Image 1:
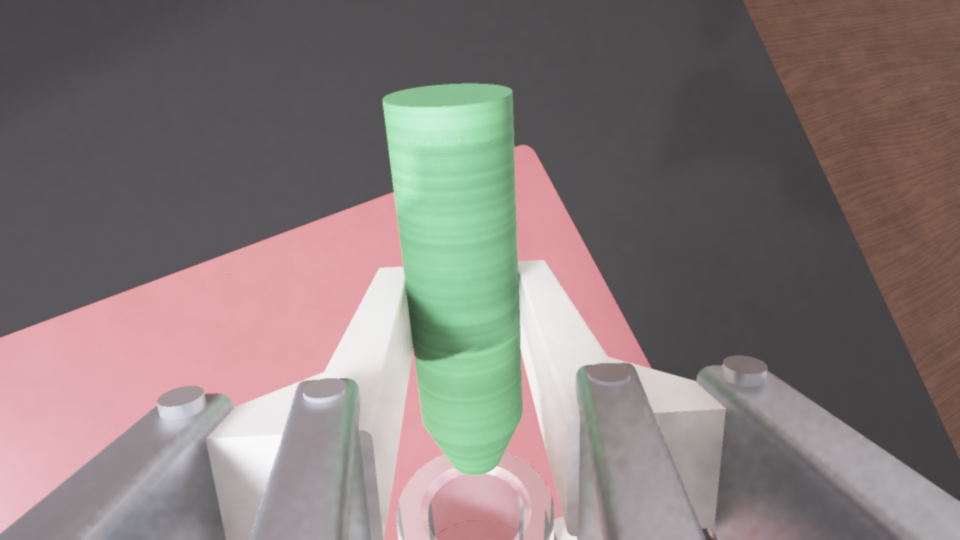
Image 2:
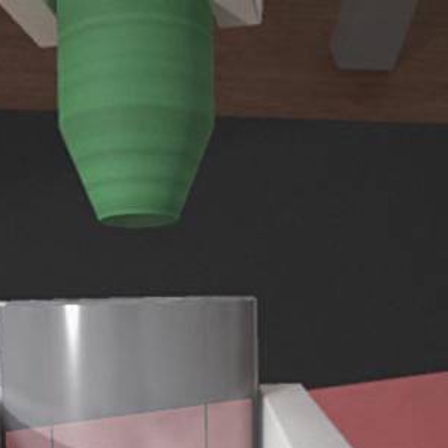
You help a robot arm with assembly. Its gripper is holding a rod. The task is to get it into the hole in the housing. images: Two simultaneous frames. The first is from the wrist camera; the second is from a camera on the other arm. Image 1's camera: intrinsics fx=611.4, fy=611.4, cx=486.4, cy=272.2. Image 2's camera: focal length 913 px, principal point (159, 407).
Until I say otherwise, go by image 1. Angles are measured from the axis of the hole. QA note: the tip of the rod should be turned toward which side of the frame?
Left
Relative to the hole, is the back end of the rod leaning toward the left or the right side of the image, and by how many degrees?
Toward the left side, 2 degrees
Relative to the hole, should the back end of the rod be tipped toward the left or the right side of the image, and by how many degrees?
Toward the right side, 2 degrees
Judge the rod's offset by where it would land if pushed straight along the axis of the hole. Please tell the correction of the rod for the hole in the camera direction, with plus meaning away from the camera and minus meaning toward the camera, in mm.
-4.4 mm
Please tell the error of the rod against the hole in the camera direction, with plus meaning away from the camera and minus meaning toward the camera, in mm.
+4.4 mm
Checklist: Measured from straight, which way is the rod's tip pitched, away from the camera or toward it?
The tip is pitched 6° toward the camera.
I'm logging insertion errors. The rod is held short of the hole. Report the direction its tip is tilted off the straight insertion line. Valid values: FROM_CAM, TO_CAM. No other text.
TO_CAM
